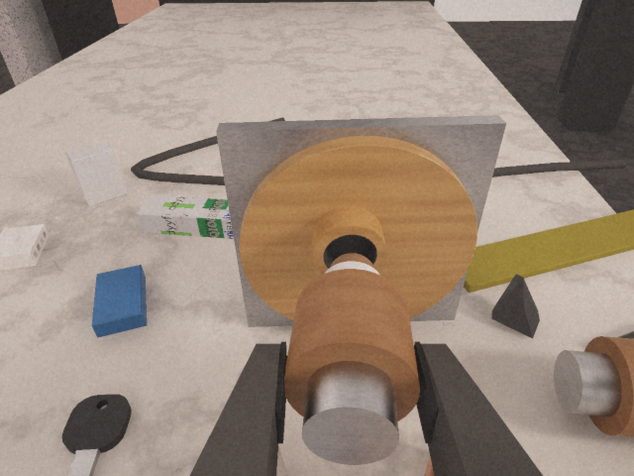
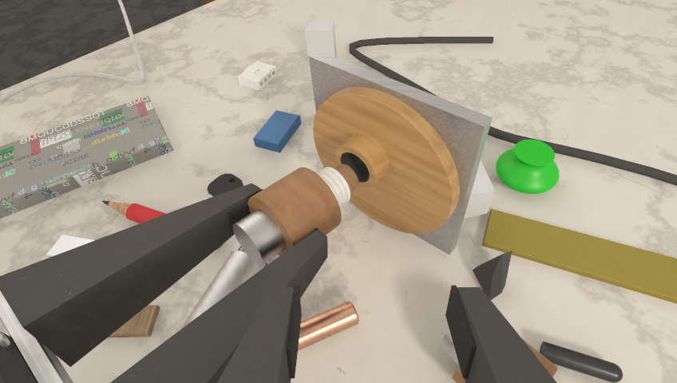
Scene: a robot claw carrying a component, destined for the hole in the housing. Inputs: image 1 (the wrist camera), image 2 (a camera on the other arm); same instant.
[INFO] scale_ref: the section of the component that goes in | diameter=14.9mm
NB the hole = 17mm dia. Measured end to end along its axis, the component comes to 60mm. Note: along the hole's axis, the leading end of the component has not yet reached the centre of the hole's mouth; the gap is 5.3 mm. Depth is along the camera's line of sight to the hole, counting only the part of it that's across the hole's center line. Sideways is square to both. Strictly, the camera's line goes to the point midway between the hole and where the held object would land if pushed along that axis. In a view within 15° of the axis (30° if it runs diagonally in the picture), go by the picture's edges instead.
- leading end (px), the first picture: (352, 270)
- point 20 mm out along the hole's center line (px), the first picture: (356, 298)

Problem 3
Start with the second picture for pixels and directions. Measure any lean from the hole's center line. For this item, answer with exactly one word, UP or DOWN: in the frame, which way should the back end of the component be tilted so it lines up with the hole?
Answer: DOWN

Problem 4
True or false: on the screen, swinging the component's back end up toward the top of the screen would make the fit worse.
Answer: True
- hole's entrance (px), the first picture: (350, 256)
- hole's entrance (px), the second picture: (354, 167)

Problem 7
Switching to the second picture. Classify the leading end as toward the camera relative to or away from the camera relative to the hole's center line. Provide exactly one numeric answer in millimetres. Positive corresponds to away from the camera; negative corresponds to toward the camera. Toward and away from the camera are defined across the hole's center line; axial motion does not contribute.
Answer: 2

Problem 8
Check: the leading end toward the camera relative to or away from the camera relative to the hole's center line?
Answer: away
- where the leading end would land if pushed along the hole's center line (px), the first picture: (350, 260)

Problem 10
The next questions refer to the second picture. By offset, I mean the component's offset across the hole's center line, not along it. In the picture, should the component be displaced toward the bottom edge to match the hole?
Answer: No

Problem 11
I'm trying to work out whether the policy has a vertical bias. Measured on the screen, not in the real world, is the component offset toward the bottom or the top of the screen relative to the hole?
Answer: Bottom
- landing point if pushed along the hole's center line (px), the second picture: (355, 170)
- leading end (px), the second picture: (348, 176)
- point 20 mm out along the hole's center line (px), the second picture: (328, 192)
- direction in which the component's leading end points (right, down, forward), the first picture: [0.08, -0.54, 0.84]

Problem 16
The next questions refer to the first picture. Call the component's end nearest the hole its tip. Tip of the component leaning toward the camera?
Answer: No

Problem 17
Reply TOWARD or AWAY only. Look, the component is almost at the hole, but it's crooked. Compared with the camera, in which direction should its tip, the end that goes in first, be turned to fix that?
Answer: TOWARD
